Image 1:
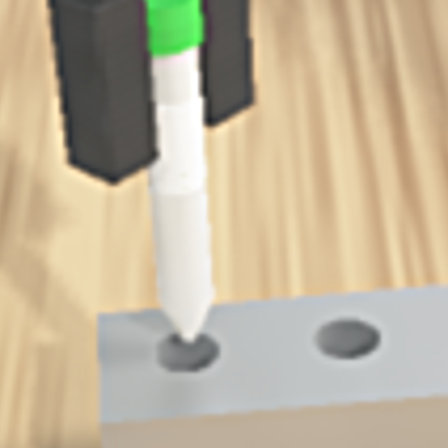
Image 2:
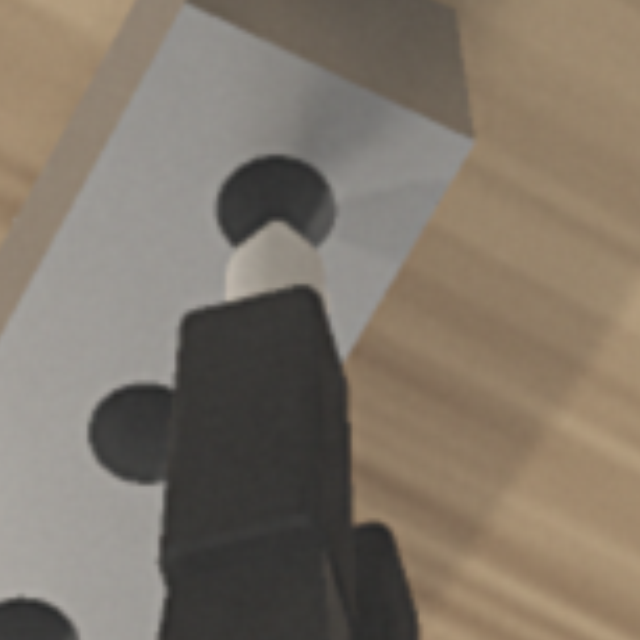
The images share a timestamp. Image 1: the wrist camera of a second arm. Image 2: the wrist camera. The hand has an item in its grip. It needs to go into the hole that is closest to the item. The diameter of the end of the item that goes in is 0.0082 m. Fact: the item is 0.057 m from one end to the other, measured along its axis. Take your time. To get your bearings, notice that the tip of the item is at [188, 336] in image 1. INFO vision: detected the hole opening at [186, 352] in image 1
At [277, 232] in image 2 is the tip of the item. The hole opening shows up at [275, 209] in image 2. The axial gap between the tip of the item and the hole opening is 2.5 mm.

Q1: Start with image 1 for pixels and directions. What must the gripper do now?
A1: It's lined up and straight, so guide it straight in.
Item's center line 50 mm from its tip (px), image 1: [165, 42]
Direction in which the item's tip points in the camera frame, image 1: [0.06, 0.80, 0.60]
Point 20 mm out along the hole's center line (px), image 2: [273, 336]
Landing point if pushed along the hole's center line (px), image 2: [277, 217]
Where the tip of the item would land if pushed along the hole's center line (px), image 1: [189, 349]
